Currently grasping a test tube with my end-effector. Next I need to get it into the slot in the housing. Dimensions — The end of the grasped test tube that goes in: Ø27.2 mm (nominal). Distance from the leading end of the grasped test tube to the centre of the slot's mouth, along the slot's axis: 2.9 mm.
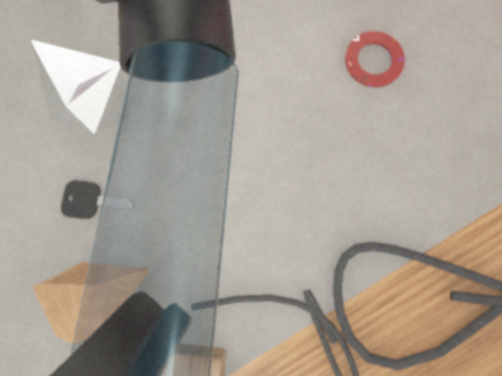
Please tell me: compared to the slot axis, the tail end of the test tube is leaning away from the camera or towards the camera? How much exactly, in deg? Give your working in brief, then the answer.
If it were straight, the test tube would be seen about 69° from end-on
It's seen about 62° from end-on
Its tail end leans 69 - 62 = 7° towards the camera, so its leading end points away from the camera
Answer: 7° towards
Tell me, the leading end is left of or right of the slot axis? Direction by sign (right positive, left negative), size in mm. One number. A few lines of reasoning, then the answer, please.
Leading end at (186, 66), slot at (178, 63)
Gap along the axis ≈ 2.9 mm
Pushed straight in, it lands at (185, 55)
Its miss has a component of 7.3 px right
Scale that way ≈ 3.84 px/mm
Offset = 7.3 / 3.84 = 1.9 mm
Answer: 1.9
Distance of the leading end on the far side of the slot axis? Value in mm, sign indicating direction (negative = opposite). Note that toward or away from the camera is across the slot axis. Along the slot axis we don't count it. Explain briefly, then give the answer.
Leading end at (186, 66), slot at (178, 63)
Gap along the axis ≈ 2.9 mm
Pushed straight in, it lands at (185, 55)
Its miss has a component of 7.7 px towards the camera
Scale that way ≈ 1.41 px/mm
Offset = 7.7 / 1.41 = 5.5 mm
Answer: -5.5
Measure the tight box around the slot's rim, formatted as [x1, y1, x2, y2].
[126, 42, 230, 81]
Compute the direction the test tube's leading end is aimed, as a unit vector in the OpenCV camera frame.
[0.08, -0.89, 0.45]
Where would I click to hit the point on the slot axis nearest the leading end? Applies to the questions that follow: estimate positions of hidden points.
(179, 73)
